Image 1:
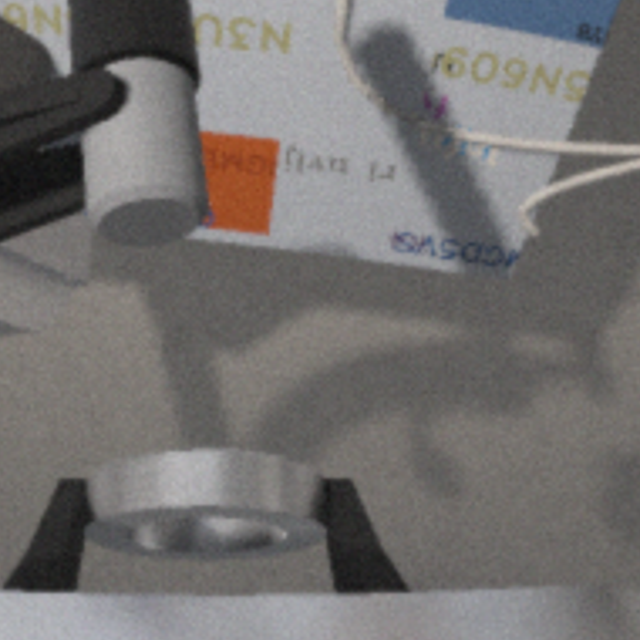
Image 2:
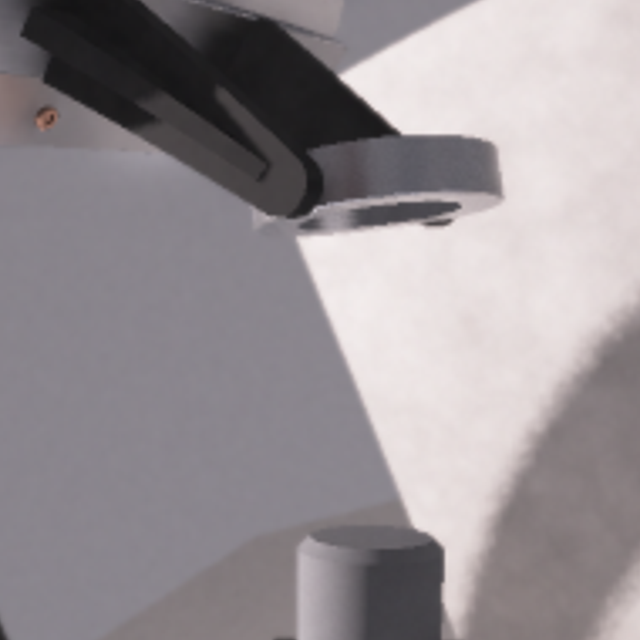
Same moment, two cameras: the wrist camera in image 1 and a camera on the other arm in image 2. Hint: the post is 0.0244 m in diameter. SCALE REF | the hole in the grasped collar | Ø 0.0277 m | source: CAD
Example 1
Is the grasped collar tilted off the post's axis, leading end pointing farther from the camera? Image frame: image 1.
Yes

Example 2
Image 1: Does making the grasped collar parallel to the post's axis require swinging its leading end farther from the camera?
No

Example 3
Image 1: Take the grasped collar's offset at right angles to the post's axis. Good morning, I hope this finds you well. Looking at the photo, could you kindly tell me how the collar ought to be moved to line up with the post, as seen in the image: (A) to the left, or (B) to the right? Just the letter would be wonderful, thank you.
A

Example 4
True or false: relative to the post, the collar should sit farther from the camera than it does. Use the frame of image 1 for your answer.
True

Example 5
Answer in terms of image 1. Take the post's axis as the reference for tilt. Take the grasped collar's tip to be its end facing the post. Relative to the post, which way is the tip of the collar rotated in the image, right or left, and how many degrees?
Right, 6 degrees
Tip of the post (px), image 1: (149, 223)
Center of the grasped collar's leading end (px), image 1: (205, 486)
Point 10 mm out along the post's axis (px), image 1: (154, 269)
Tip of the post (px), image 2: (371, 536)
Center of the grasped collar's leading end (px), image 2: (379, 216)
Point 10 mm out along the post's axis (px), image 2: (372, 476)
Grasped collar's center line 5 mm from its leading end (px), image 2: (375, 187)
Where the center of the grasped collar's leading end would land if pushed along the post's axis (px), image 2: (373, 529)
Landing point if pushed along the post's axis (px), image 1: (175, 214)
